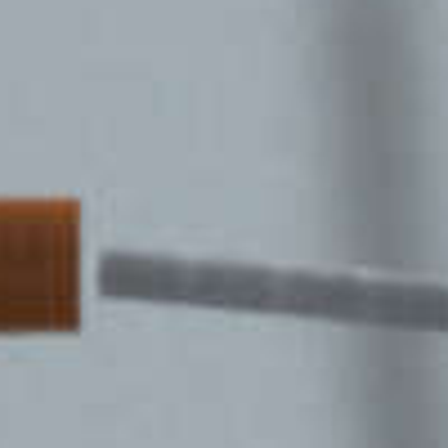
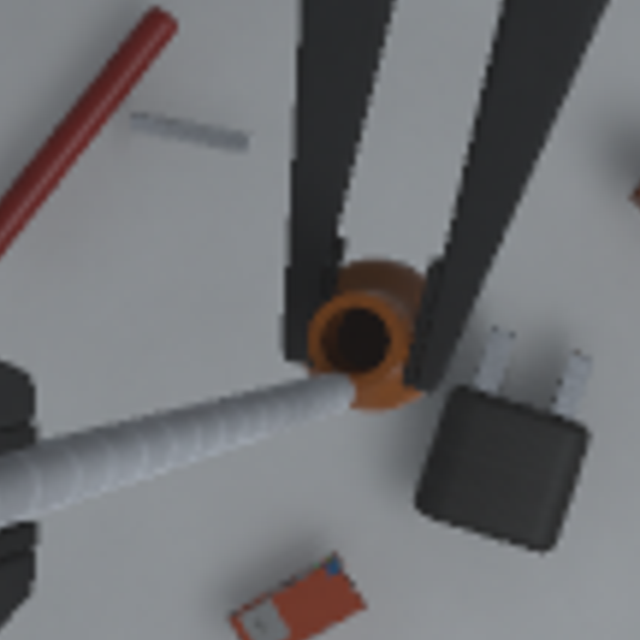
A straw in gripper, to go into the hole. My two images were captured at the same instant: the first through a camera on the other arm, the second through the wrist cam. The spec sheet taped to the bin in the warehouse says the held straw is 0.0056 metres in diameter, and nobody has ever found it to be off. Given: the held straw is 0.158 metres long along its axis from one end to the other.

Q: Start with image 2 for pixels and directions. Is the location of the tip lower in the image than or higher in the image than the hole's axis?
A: Lower
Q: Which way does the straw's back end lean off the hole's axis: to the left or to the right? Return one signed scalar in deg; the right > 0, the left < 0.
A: -6
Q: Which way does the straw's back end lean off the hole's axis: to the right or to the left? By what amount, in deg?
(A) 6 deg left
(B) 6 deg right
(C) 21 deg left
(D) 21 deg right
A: A
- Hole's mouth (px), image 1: [80, 265]
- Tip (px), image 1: [100, 269]
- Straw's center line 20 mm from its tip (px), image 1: [290, 289]
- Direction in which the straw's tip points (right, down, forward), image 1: [-0.99, -0.12, -0.11]
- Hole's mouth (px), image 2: [355, 341]
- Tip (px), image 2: [334, 391]
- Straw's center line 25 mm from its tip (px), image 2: [297, 402]
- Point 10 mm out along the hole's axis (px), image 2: [350, 342]
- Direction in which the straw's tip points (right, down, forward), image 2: [0.08, 0.04, 1.00]
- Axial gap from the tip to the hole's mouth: 2.0 mm
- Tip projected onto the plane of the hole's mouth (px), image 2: [335, 391]
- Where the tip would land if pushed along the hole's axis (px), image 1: [81, 269]
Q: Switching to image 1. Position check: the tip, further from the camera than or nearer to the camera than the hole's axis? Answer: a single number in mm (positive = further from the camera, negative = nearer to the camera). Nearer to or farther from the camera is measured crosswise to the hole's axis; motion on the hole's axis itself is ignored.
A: 7.5
